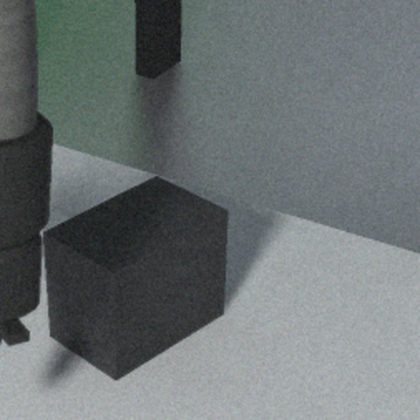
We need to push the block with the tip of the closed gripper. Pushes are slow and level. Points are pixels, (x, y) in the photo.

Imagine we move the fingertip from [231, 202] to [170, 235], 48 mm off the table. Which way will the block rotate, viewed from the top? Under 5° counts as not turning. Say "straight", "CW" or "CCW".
straight
